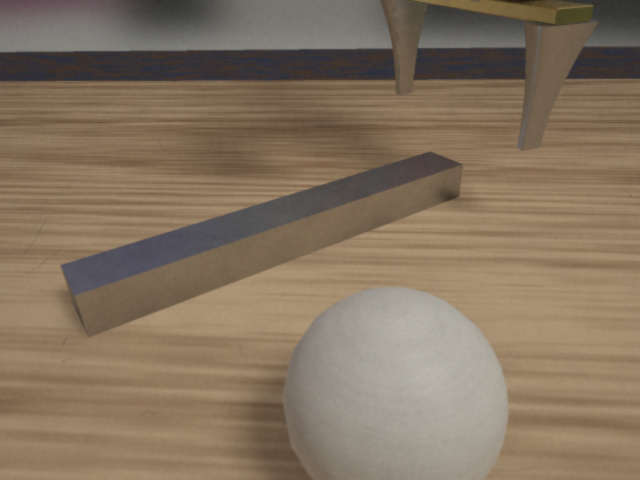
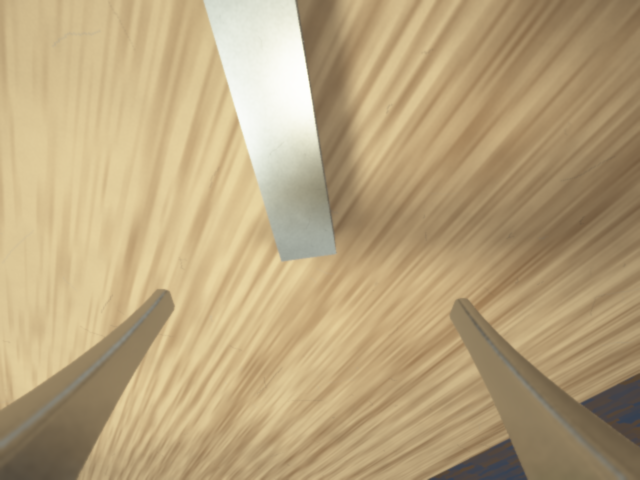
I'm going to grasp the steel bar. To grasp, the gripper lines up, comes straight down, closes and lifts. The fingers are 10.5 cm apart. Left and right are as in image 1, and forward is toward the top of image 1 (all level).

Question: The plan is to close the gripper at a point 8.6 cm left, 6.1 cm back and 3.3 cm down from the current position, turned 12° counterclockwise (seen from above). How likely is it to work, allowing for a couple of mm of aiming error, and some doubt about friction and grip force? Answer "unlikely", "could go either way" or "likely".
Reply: likely
